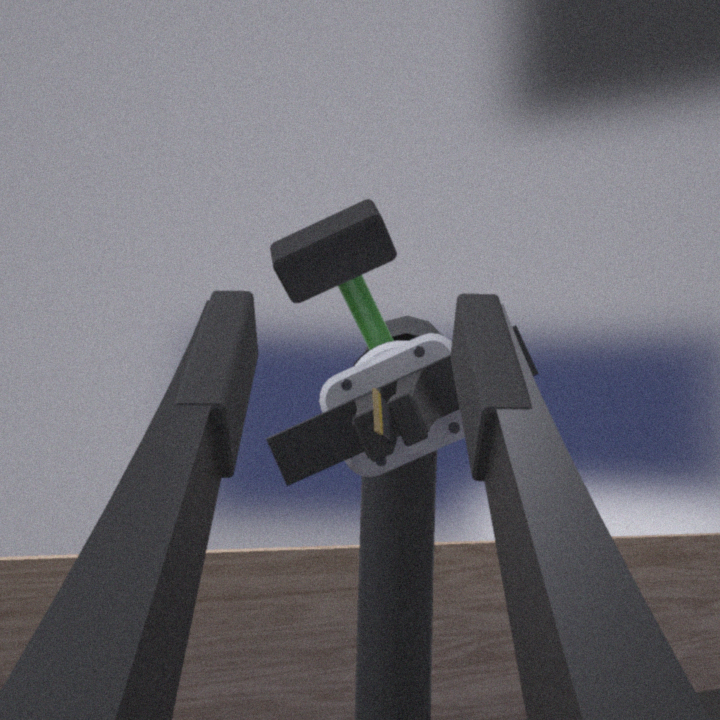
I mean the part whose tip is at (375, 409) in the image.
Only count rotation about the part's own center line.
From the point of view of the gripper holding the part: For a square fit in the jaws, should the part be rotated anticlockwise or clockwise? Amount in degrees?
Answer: 20° clockwise
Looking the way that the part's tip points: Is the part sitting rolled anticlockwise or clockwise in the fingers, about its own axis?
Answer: anticlockwise
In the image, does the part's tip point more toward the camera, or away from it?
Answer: toward
